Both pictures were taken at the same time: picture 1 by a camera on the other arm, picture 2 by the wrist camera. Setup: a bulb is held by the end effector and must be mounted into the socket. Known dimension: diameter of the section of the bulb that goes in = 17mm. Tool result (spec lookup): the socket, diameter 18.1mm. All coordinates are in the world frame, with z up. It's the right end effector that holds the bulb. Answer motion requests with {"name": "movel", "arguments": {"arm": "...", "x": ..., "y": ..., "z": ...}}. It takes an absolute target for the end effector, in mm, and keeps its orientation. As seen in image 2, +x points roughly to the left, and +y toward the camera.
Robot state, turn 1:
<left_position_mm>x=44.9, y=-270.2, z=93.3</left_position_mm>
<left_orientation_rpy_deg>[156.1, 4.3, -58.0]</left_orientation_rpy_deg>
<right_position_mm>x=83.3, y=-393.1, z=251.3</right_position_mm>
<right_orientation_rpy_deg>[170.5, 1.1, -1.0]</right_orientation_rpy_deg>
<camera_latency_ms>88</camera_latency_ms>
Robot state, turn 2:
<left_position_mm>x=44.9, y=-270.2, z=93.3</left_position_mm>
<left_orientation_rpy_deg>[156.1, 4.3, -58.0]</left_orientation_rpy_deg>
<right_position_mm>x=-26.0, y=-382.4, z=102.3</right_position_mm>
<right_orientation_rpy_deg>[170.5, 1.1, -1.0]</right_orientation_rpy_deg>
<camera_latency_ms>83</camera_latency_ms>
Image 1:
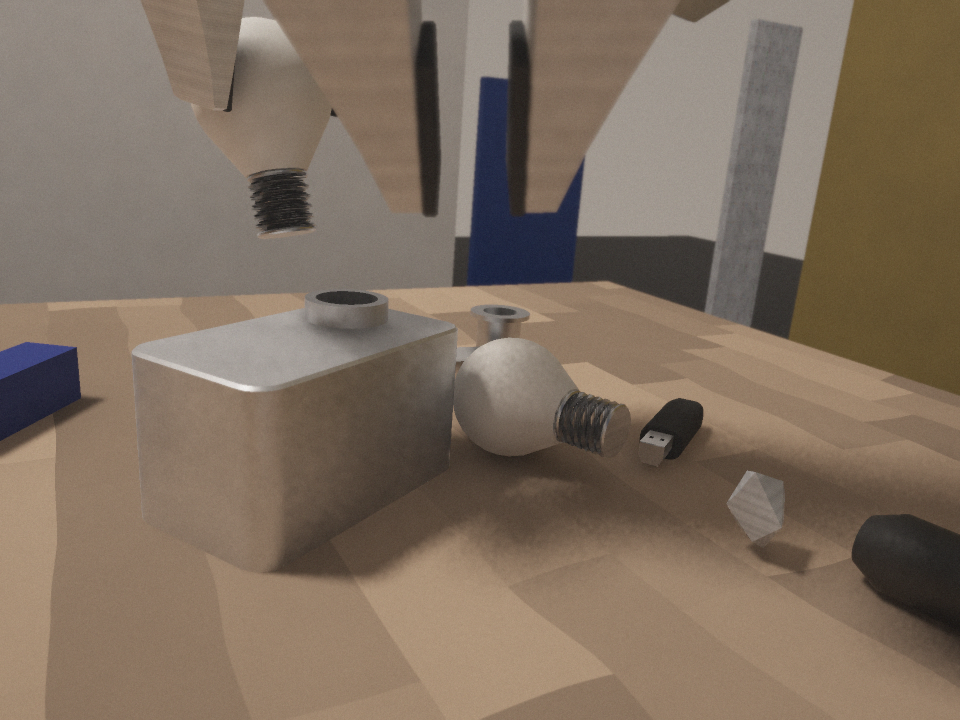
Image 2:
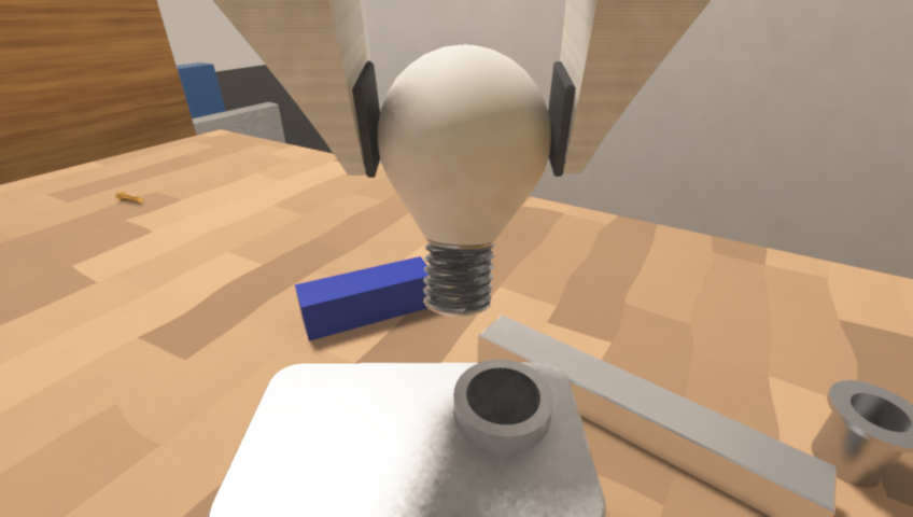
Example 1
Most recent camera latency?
83 ms

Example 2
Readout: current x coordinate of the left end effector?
44.9 mm
